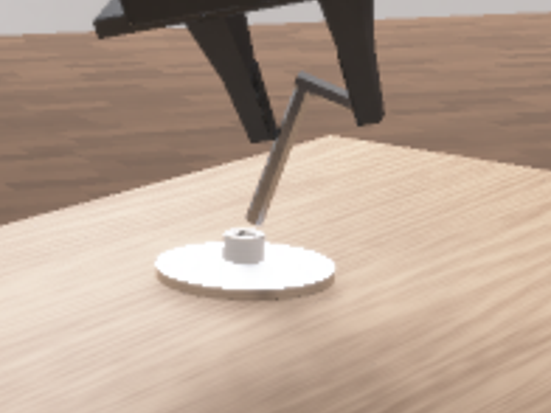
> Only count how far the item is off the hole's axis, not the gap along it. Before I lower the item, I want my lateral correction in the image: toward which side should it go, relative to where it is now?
The left.
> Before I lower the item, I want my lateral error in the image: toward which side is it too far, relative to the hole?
The right.
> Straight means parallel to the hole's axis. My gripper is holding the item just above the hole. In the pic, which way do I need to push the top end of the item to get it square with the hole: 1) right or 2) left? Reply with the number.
2
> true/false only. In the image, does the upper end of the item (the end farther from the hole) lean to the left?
false
